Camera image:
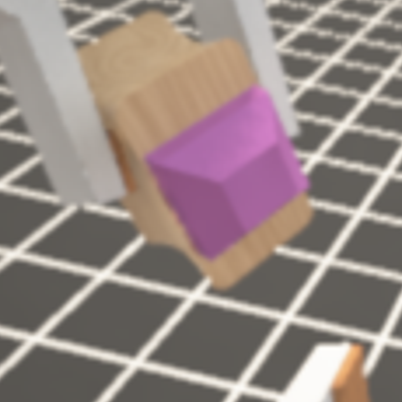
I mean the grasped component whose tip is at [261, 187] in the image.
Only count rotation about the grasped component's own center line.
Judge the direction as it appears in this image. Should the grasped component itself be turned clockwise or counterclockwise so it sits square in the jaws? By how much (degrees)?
17 degrees clockwise
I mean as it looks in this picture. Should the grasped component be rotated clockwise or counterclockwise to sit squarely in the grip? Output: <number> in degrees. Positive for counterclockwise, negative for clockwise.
-17
